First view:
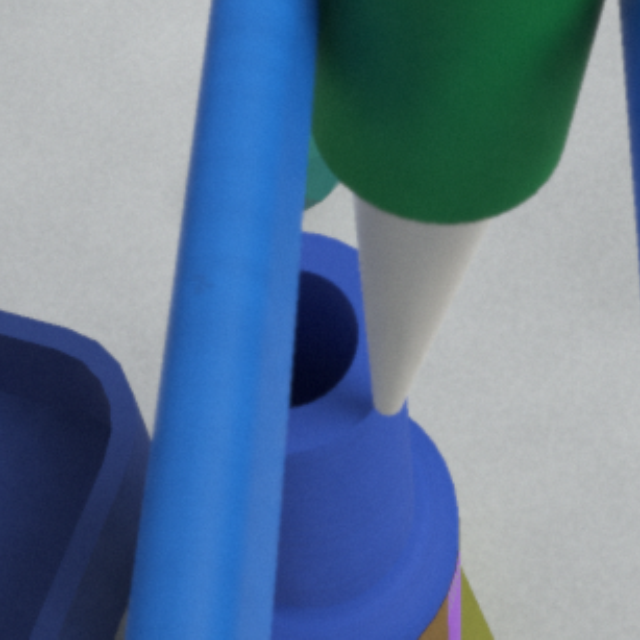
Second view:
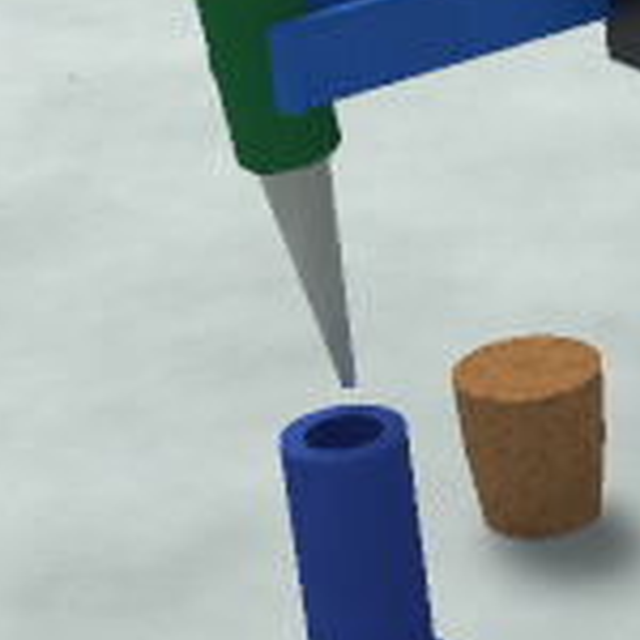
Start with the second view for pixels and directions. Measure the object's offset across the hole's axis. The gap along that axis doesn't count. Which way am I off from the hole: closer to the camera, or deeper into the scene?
Deeper into the scene.
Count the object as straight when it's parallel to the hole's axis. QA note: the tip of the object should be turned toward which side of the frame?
Left
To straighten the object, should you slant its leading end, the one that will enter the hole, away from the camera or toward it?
away
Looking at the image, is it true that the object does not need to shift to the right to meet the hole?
Yes
